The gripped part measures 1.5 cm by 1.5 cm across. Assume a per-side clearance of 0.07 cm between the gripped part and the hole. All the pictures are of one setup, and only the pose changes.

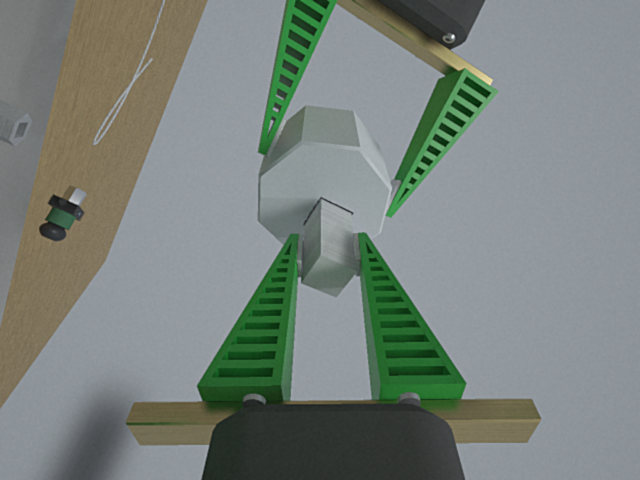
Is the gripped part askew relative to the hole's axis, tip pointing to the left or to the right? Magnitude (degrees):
0.1 degrees right
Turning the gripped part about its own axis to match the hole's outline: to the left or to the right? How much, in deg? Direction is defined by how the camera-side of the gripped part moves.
0.0 degrees
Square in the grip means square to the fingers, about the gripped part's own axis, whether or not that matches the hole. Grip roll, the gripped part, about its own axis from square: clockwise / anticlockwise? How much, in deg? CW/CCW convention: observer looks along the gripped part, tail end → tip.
30.4 degrees clockwise
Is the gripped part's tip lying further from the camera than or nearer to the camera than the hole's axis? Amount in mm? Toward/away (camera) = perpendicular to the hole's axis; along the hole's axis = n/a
0.0 mm
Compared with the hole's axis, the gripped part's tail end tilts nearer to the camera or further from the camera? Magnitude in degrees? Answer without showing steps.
0.2 degrees nearer
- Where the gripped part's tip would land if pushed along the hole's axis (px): (327, 218)

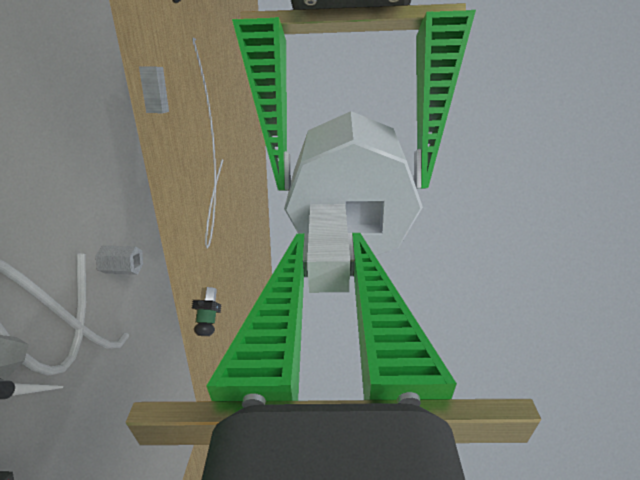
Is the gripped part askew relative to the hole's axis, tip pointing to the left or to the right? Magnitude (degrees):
1.7 degrees left
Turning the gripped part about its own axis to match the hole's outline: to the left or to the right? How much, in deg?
0.7 degrees left
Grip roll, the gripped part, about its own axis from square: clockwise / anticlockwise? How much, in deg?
0.0 degrees
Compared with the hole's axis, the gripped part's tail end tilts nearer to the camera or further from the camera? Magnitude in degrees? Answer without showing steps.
3.9 degrees further
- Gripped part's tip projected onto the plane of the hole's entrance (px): (328, 218)

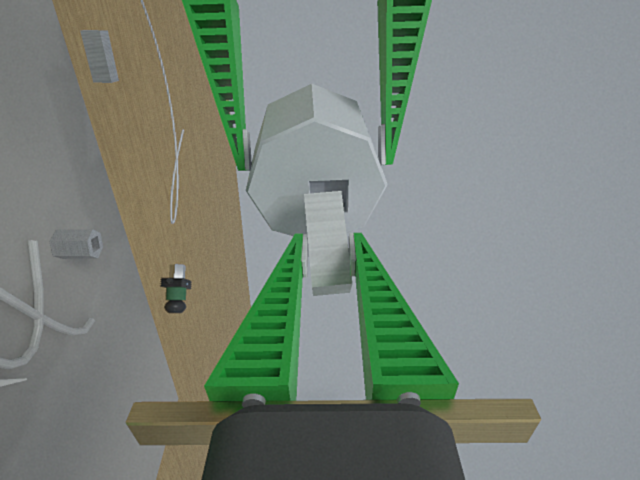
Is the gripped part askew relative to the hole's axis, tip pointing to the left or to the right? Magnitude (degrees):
0.4 degrees left
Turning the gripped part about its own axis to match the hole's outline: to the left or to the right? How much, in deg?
1.1 degrees right
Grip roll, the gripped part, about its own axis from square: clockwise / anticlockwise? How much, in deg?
1.1 degrees clockwise
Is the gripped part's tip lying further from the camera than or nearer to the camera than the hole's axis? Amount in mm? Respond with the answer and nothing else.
1.4 mm nearer
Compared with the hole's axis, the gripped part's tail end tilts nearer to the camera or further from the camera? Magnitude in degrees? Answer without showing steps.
31.7 degrees further
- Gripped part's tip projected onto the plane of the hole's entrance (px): (322, 195)

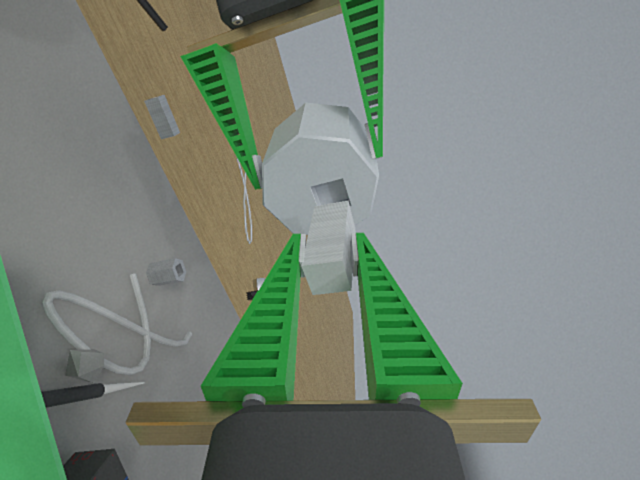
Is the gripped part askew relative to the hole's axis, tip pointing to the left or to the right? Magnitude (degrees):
3.7 degrees right
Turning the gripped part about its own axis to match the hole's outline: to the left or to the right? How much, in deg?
2.5 degrees left
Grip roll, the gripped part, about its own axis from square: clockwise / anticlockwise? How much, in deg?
13.6 degrees anticlockwise
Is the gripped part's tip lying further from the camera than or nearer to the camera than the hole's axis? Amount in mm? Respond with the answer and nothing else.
4.1 mm nearer
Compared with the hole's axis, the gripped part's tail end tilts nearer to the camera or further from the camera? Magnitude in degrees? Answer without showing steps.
1.4 degrees further
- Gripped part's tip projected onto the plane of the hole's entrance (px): (336, 189)
